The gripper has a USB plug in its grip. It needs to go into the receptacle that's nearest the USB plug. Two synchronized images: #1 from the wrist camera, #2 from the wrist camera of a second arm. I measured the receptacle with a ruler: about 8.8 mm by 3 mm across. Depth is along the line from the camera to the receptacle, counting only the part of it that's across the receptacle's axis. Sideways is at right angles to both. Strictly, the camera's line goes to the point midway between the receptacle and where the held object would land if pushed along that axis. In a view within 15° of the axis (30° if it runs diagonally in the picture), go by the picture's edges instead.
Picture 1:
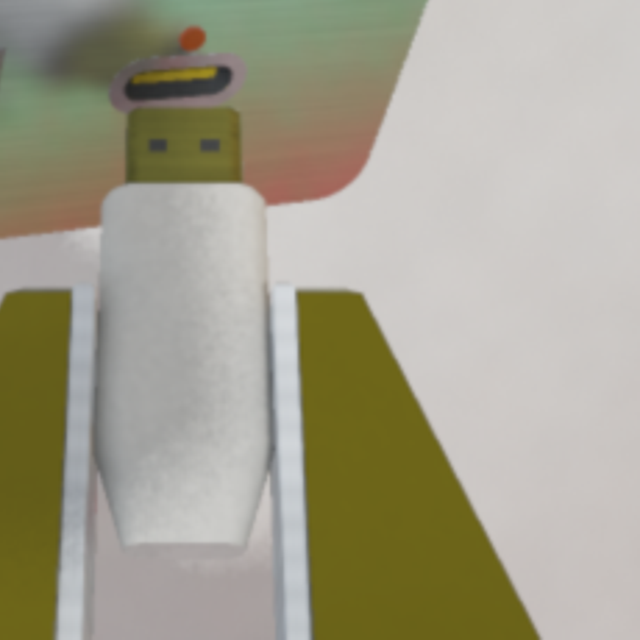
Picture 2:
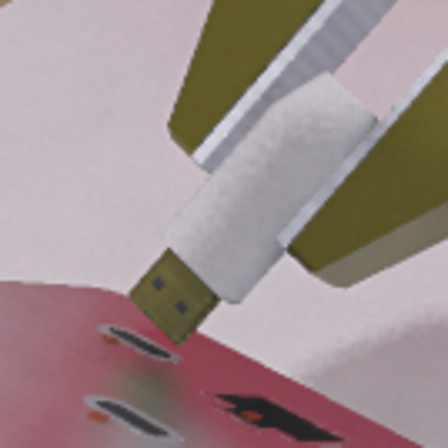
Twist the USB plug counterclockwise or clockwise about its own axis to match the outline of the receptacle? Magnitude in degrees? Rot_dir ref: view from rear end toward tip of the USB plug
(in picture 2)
16° clockwise
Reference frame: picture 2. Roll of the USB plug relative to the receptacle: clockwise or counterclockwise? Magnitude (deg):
16° counterclockwise
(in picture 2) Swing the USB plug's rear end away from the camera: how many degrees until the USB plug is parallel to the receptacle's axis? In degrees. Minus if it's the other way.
-2
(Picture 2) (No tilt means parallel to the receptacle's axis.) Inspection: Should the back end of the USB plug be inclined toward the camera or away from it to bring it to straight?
The back end should be inclined 2° toward the camera.
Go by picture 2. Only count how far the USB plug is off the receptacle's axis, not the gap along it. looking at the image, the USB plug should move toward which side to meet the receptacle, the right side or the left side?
the left side
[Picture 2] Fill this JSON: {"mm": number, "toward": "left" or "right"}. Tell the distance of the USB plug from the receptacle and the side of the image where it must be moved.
{"mm": 0.8, "toward": "left"}
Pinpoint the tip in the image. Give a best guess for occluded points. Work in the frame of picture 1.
(183, 113)
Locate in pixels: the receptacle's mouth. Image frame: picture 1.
(178, 83)
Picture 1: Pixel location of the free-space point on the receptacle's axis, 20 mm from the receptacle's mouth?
(292, 282)
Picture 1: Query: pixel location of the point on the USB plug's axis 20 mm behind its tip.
(183, 380)
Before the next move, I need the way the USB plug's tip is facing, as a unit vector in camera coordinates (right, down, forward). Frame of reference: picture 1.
[0.00, -0.79, 0.61]
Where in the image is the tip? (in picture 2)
(153, 321)
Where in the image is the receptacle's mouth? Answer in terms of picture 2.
(139, 343)
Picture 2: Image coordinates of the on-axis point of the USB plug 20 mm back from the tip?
(281, 175)
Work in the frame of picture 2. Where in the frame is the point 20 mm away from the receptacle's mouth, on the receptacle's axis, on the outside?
(190, 157)
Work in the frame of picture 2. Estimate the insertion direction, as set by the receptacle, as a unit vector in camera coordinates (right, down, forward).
[-0.27, 0.90, 0.33]
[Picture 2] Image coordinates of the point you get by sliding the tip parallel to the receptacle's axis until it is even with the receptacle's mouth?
(146, 345)
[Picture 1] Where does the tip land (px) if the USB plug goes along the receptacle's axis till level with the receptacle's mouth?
(170, 90)
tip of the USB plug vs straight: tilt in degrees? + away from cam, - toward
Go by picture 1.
-6°
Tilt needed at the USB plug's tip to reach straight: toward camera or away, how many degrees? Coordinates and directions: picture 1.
Away, 6°
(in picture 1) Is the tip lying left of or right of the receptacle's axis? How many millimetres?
0.8 mm left
